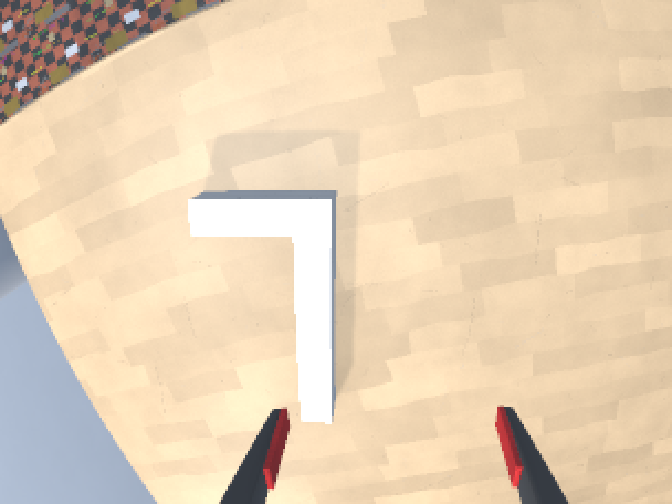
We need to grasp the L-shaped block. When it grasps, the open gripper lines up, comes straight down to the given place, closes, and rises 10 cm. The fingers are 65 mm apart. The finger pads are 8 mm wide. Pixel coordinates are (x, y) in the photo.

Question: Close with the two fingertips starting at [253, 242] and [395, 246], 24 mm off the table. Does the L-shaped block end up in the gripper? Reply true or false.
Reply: false
